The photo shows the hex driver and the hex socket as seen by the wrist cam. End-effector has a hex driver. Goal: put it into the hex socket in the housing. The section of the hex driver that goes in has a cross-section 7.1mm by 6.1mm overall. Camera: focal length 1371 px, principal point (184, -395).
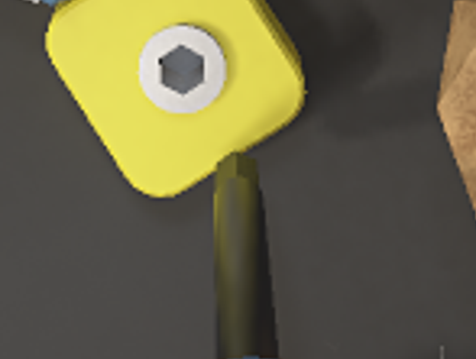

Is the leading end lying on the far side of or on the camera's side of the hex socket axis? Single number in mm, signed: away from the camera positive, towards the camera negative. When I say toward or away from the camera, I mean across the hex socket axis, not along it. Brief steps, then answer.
Leading end at (237, 172), hex socket at (181, 69)
Gap along the axis ≈ 0.2 mm
Pushed straight in, it lands at (237, 172)
Its miss has a component of 102.3 px away from the camera
Scale that way ≈ 6.77 px/mm
Offset = 102.3 / 6.77 = 15.1 mm
=> 15.1
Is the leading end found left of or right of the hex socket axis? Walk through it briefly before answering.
Leading end at (237, 172), hex socket at (181, 69)
Gap along the axis ≈ 0.2 mm
Pushed straight in, it lands at (237, 172)
Its miss has a component of 54.3 px right
Scale that way ≈ 6.78 px/mm
Offset = 54.3 / 6.78 = 8.0 mm
=> right
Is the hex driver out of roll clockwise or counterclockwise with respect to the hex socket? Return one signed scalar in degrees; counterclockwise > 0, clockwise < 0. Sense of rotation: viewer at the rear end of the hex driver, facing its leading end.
1
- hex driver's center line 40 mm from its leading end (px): (244, 312)
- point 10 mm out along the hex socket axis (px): (180, 94)
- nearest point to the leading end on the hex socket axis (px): (181, 70)
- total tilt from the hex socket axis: 0 degrees
